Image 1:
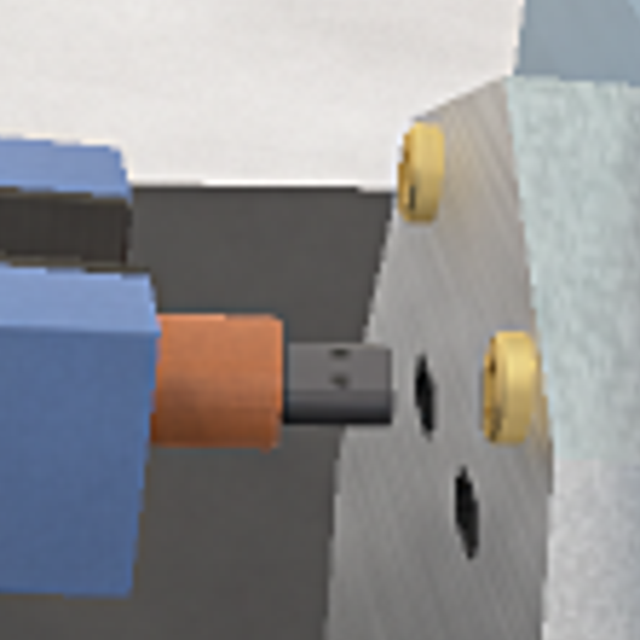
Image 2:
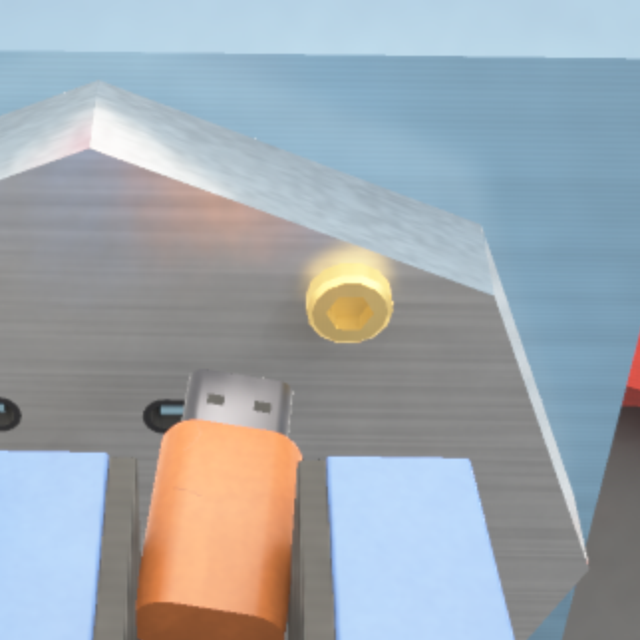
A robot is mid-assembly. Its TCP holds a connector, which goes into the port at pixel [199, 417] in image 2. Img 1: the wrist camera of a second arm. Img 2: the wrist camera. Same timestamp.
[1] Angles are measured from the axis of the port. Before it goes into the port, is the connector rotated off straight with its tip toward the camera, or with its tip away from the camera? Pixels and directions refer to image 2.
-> It's rotated with its tip toward the camera.
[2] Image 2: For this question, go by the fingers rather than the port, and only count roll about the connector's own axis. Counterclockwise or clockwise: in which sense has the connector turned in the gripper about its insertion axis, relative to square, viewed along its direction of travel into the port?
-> Clockwise
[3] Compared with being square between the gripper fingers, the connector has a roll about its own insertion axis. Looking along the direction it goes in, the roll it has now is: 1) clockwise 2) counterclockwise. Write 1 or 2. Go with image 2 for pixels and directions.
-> 1
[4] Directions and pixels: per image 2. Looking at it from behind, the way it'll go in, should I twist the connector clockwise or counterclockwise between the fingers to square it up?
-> counterclockwise
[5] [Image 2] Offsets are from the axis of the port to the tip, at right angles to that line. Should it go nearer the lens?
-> No
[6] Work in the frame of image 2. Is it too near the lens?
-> Yes
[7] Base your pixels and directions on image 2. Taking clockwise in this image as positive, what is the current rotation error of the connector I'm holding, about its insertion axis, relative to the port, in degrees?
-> +6.5°
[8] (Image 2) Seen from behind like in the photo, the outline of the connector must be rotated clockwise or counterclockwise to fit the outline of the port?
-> counterclockwise
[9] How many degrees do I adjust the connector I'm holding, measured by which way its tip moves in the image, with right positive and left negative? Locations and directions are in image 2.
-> -5.4°
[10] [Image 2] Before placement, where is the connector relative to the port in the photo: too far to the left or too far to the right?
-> It's too far to the right.
